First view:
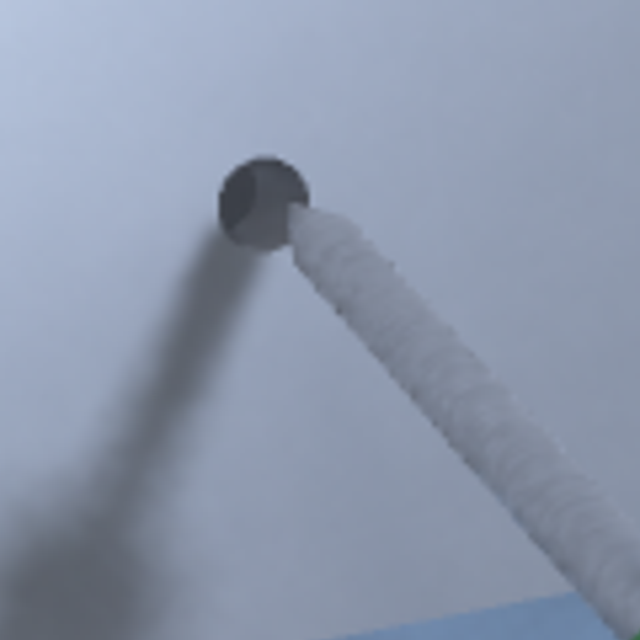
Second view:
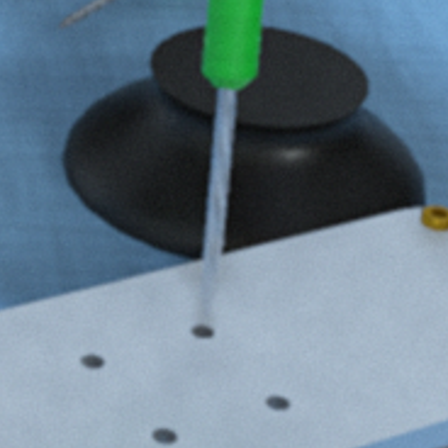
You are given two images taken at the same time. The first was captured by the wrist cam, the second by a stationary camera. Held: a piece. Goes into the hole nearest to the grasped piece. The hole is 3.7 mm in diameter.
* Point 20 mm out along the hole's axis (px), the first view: (514, 283)
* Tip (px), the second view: (206, 317)
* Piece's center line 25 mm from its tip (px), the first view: (559, 507)
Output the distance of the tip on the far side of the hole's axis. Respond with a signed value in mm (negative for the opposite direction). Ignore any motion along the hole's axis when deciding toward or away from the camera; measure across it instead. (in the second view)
-0.2
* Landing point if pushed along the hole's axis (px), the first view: (261, 198)
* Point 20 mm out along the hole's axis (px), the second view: (220, 219)
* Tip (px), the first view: (292, 207)
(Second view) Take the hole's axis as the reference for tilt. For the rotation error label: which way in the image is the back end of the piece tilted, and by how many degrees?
Left, 3°
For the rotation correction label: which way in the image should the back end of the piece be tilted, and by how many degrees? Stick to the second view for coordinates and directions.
Right, 3°
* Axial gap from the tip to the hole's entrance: 2.8 mm
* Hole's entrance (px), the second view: (202, 332)
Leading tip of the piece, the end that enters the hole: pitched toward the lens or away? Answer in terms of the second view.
Toward the lens
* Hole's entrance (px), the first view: (263, 205)
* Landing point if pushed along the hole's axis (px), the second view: (204, 332)
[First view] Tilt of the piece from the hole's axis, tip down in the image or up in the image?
Up
